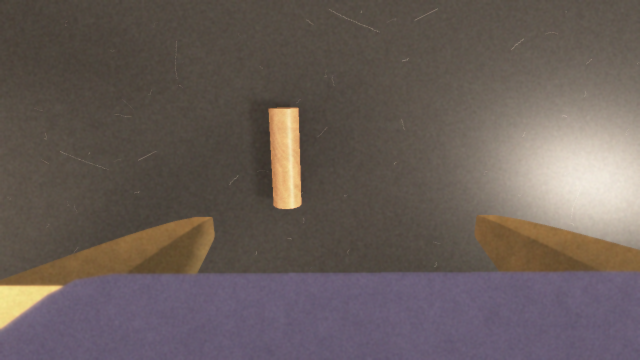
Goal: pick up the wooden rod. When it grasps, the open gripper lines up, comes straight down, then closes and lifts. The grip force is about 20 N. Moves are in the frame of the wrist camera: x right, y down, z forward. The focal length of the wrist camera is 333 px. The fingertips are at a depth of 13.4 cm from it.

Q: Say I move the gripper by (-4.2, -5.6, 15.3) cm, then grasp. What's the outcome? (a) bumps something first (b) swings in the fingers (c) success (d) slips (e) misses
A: d

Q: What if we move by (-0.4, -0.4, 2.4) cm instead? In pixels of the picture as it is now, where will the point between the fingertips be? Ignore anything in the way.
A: (332, 210)

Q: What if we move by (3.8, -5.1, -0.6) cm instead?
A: (443, 96)
